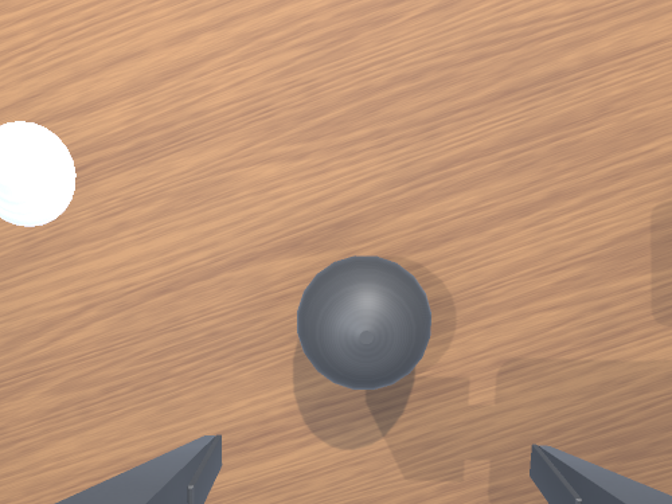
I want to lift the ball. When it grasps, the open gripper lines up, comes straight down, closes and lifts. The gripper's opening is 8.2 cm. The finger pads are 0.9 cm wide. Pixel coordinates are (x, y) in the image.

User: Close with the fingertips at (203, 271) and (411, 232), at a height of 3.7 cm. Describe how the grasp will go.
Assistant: The fingers miss it, and close on air.
